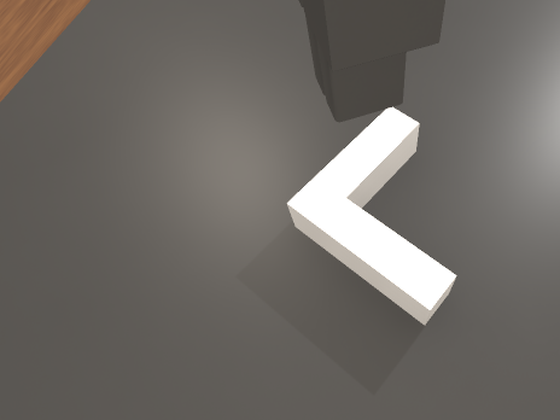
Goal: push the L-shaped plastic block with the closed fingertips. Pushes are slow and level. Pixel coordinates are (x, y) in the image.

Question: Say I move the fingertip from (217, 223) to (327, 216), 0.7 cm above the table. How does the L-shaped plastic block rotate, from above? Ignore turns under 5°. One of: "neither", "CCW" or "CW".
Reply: neither
